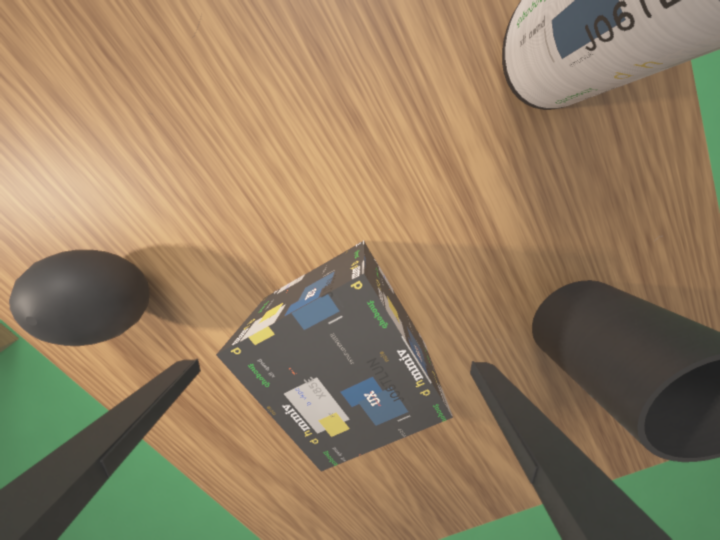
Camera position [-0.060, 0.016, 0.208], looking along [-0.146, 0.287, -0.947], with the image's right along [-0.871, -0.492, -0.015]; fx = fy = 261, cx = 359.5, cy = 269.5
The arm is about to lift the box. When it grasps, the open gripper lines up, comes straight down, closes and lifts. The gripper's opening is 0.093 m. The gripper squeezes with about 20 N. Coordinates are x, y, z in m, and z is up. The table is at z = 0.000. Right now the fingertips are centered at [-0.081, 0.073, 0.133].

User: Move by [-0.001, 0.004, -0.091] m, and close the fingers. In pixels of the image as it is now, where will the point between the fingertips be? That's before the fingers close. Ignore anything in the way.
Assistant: [347, 281]

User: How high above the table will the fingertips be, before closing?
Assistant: 0.043 m

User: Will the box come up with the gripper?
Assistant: No.
